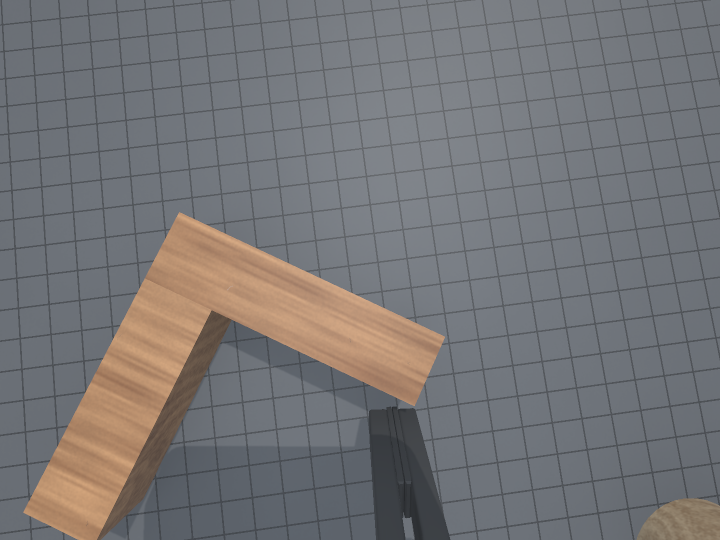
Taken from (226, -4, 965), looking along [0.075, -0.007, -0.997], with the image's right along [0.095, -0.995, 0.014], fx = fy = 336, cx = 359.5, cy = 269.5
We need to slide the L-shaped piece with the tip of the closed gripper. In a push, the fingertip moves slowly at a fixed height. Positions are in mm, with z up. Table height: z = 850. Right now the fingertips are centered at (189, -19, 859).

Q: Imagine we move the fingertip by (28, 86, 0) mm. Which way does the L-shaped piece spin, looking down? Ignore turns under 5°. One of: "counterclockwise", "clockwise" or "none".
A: none

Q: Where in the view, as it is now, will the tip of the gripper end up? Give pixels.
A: (123, 301)

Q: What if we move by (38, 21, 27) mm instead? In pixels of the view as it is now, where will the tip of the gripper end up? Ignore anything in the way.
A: (327, 289)
